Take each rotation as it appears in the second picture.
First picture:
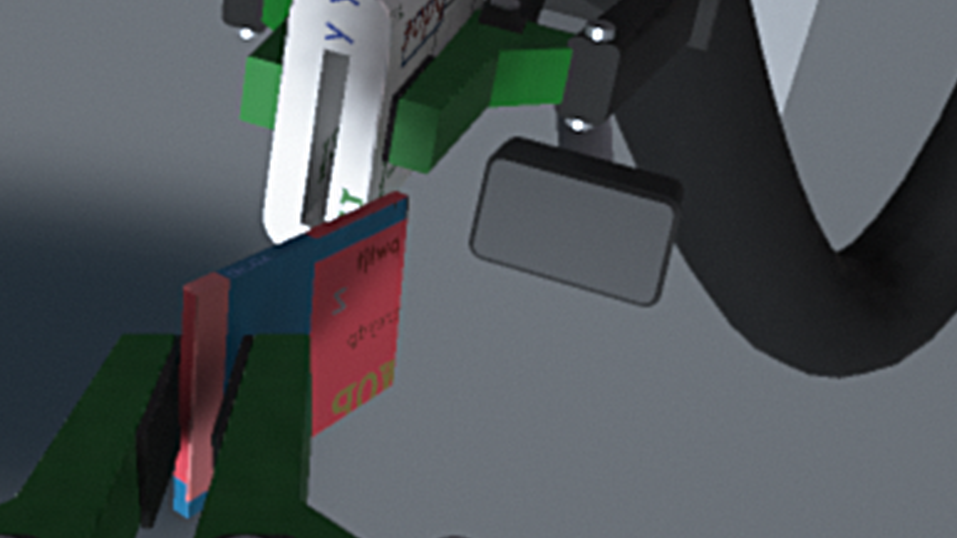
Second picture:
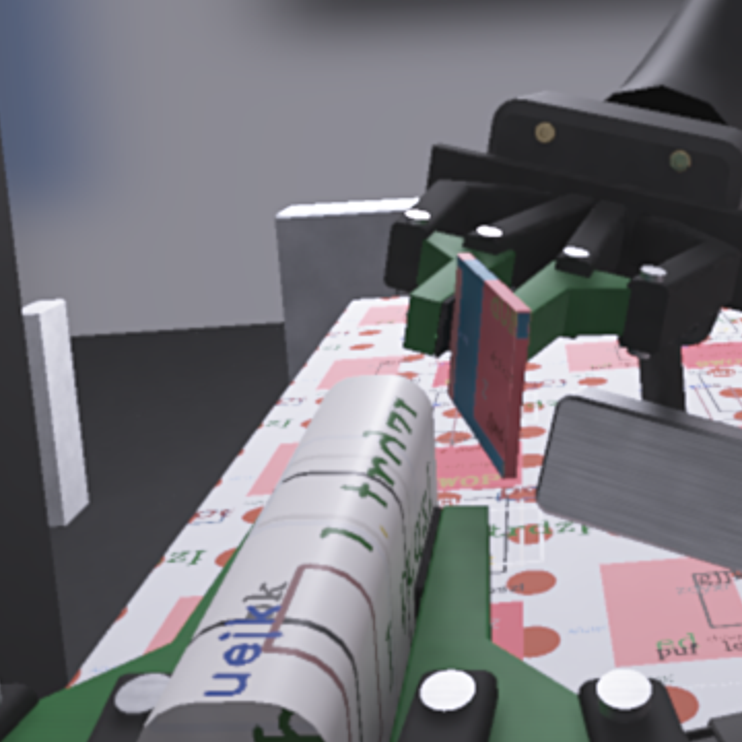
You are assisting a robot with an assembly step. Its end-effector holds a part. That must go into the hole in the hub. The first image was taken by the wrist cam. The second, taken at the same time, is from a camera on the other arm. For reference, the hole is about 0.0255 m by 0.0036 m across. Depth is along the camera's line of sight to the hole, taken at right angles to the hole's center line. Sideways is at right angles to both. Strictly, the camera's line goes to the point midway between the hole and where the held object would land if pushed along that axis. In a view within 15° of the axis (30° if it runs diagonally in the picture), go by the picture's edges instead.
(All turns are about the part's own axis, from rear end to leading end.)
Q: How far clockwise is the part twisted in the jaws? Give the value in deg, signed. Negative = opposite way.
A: -6
